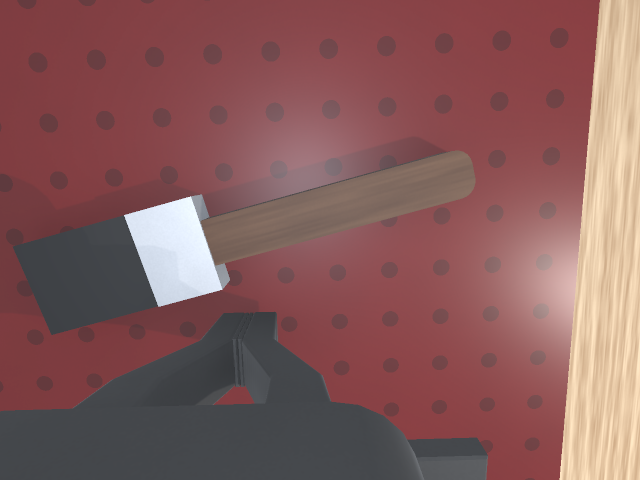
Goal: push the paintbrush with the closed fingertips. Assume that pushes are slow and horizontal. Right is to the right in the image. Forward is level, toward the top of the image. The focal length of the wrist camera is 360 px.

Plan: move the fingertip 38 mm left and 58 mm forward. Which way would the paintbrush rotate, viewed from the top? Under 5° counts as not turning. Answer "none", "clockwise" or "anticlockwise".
clockwise

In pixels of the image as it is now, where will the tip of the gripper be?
[146, 191]

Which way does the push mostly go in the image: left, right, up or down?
up
